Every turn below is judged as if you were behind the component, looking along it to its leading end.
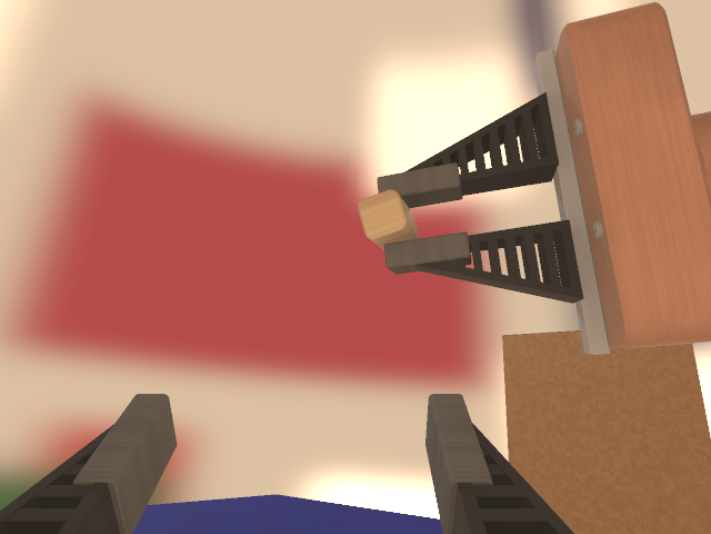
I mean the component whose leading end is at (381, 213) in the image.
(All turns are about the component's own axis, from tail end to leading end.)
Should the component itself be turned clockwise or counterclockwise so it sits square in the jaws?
Counterclockwise
